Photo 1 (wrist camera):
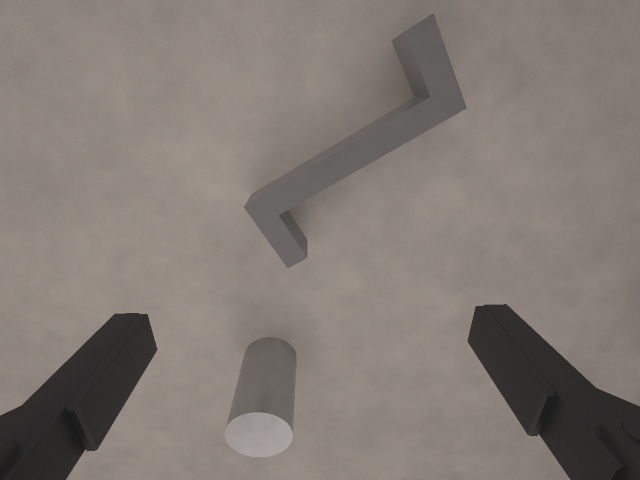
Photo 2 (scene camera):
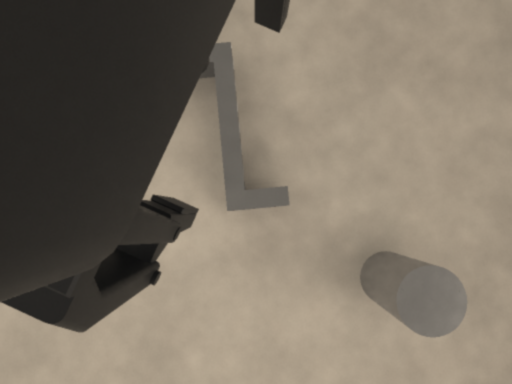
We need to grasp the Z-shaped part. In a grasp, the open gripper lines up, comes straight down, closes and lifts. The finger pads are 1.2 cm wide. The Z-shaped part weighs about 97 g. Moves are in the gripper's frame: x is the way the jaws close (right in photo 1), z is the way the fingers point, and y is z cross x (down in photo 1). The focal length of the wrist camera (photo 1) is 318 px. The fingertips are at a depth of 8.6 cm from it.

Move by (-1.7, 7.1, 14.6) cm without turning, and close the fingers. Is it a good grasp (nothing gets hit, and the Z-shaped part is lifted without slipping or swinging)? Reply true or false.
false

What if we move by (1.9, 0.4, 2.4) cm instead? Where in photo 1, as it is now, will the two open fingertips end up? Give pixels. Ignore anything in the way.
(243, 292) and (491, 287)

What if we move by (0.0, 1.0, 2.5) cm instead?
(192, 306) and (434, 301)

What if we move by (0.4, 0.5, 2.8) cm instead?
(204, 291) and (444, 285)
